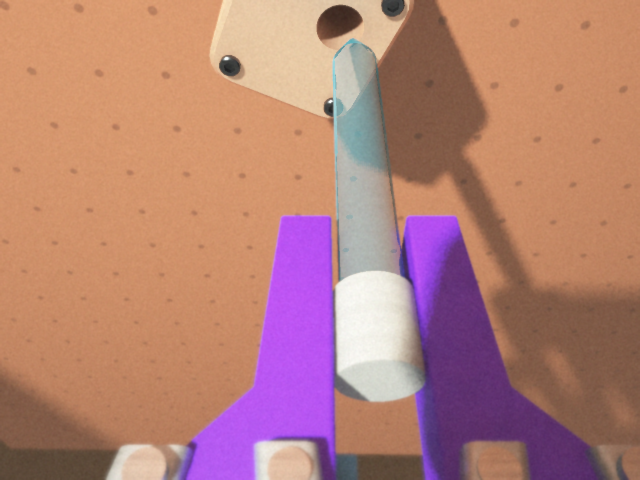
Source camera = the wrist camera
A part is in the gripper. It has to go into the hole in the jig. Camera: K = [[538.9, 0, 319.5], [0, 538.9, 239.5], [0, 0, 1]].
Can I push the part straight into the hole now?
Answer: Not yet. Move the part 2.7 mm to the left and 3.8 mm toward the viewer. Then guide it straight in.

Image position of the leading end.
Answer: (352, 43)

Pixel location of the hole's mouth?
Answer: (340, 28)

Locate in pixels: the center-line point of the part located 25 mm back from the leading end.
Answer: (357, 106)

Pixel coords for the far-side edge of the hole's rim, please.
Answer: (341, 50)

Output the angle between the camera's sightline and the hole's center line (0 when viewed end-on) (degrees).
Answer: 28

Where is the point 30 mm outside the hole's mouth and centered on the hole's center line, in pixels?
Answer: (343, 106)

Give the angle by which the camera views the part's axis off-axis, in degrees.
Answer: 29

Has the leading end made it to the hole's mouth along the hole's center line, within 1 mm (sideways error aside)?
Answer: Yes

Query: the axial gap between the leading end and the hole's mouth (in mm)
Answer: 0.2

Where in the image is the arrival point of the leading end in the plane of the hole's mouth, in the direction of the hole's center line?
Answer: (352, 42)

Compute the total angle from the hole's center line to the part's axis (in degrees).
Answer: 0
